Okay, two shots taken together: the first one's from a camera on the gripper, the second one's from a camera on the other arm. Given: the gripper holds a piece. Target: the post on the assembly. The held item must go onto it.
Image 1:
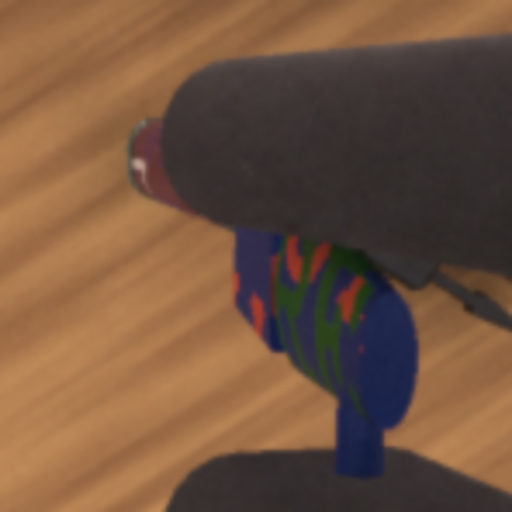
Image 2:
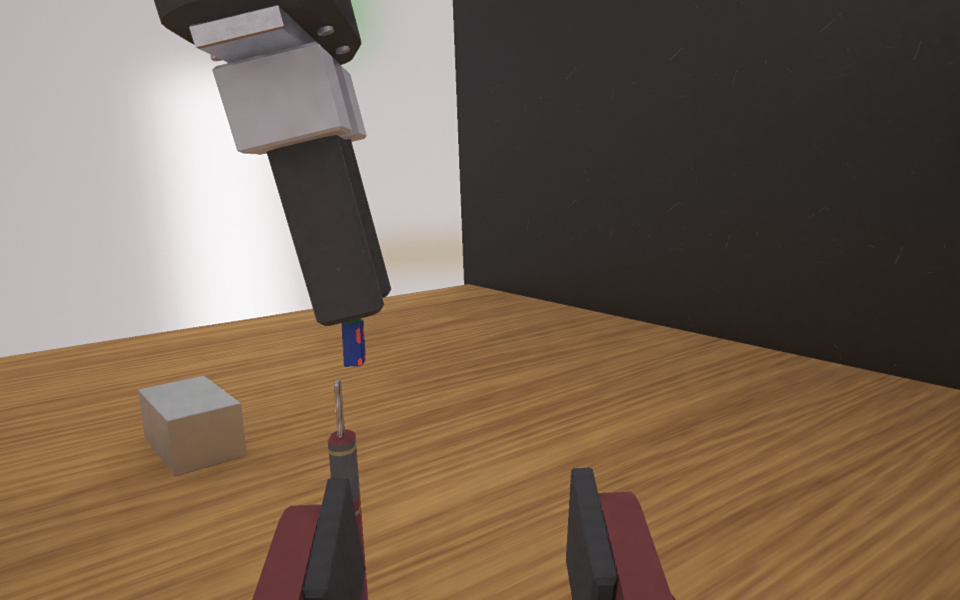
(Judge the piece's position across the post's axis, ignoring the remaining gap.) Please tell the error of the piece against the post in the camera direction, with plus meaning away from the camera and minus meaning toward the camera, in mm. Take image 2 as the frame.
+3.4 mm

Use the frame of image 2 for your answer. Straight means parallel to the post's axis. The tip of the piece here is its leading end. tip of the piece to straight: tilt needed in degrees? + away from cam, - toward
+6°

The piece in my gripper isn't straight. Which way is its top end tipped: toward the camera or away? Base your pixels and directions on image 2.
Away from the camera.

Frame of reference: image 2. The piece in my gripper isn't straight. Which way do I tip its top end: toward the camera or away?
Toward the camera.

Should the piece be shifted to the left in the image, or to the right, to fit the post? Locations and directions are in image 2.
It should be shifted to the left.

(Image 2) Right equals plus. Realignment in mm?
-6.8 mm

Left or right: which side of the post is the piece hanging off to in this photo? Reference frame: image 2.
right
